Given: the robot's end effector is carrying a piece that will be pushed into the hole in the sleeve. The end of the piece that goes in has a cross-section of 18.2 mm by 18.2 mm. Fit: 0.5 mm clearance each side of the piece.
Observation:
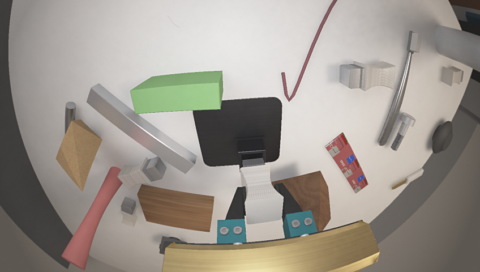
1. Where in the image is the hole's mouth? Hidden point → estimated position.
(252, 161)
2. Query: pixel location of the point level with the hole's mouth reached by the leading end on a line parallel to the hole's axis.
(252, 164)
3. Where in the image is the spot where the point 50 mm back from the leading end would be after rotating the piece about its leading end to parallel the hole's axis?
(258, 211)
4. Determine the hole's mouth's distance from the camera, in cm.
16.8 cm
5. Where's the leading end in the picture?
(252, 166)
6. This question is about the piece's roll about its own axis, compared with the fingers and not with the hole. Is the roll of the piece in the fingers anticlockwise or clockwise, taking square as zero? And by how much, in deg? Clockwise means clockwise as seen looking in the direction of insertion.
0°
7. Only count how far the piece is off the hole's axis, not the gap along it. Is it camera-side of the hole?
No.
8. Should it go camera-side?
Yes.
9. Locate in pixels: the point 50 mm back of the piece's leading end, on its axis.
(262, 202)
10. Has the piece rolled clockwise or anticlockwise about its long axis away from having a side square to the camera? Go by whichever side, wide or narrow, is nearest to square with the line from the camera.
Clockwise
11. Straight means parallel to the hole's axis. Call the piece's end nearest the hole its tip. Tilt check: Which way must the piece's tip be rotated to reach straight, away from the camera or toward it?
The tip must be rotated 11° toward the camera.
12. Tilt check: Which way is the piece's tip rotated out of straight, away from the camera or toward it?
The tip is rotated 11° away from the camera.
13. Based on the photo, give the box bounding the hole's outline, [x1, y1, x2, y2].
[241, 152, 262, 170]
